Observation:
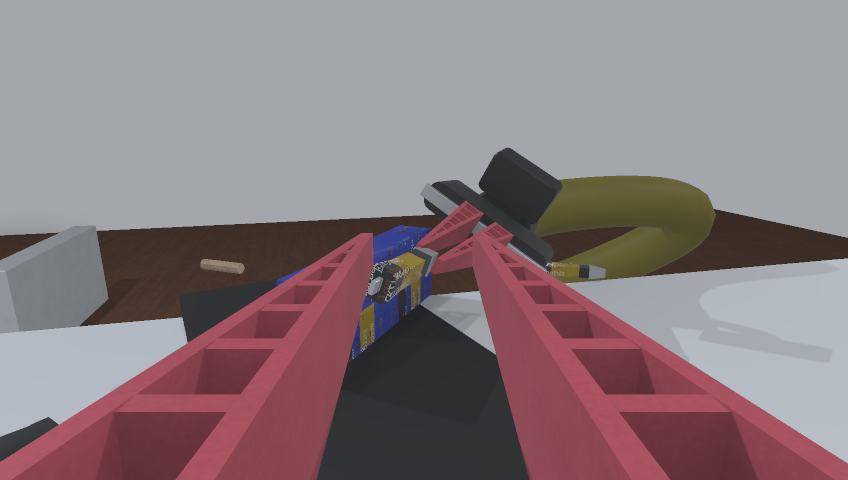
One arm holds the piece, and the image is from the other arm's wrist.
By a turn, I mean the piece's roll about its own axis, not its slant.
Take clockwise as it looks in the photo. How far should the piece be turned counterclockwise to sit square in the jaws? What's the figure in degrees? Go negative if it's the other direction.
-13

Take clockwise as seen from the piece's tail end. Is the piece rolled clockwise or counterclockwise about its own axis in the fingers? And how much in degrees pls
13° clockwise

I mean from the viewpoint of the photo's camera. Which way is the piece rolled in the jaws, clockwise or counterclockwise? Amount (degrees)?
13° counterclockwise
